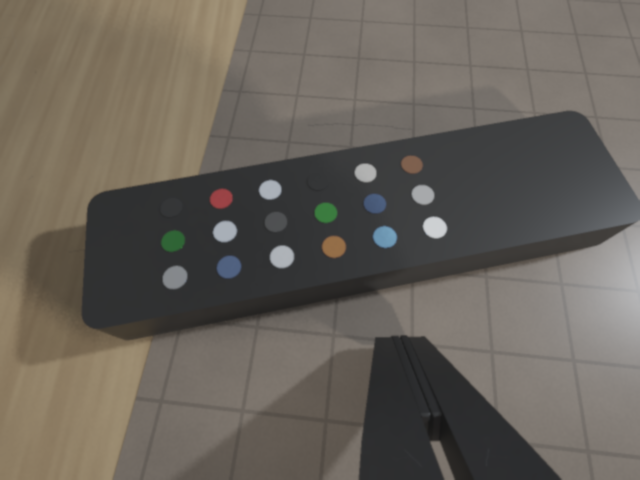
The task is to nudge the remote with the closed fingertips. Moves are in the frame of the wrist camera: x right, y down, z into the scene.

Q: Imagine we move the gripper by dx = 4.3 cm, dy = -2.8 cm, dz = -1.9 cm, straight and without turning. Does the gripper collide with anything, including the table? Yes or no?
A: No
